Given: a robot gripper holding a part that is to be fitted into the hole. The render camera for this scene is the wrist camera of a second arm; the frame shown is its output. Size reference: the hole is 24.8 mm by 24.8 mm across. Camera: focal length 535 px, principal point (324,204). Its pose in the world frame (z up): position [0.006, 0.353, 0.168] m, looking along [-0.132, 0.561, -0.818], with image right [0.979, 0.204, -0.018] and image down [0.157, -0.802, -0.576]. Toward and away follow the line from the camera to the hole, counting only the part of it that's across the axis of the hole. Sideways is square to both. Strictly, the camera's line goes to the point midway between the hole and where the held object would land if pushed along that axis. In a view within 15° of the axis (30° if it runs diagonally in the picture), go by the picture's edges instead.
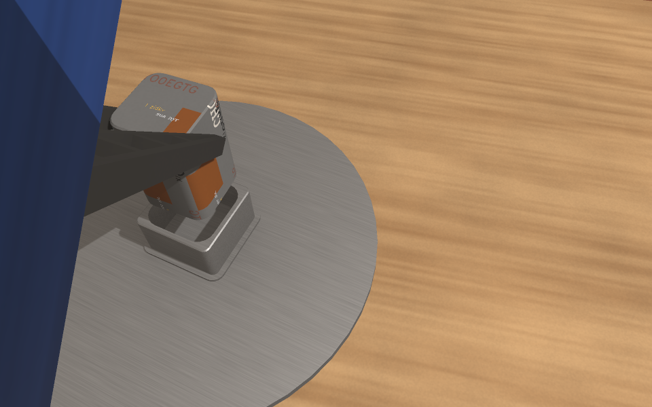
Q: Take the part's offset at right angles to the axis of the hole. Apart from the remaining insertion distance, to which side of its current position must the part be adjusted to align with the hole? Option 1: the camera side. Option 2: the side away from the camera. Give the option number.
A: 2

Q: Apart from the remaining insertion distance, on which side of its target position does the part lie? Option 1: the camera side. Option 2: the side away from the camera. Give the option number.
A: 1

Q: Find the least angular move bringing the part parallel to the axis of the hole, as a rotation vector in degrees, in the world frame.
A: [1, 0, 0]
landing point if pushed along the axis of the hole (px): (200,207)
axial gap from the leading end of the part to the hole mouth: 11.8 mm
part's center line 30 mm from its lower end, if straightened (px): (168,119)

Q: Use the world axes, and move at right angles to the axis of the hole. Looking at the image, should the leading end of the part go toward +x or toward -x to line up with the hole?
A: -x
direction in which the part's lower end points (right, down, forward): [0.02, 0.59, 0.81]

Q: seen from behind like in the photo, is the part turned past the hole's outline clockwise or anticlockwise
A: anticlockwise

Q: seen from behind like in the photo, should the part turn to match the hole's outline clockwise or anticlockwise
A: clockwise

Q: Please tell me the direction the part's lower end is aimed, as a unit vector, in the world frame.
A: [0.01, -0.01, -1.00]
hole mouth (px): (193,204)
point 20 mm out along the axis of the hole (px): (179,167)
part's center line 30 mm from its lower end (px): (168,118)
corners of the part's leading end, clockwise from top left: (181,152), (239,171), (205,223), (144,201)

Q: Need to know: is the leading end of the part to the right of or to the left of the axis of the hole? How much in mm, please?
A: right, 1.9 mm

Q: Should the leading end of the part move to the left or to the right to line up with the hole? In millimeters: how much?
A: left, 1.9 mm

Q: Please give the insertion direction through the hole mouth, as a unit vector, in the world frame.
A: [0.00, 0.00, -1.00]
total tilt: 1°
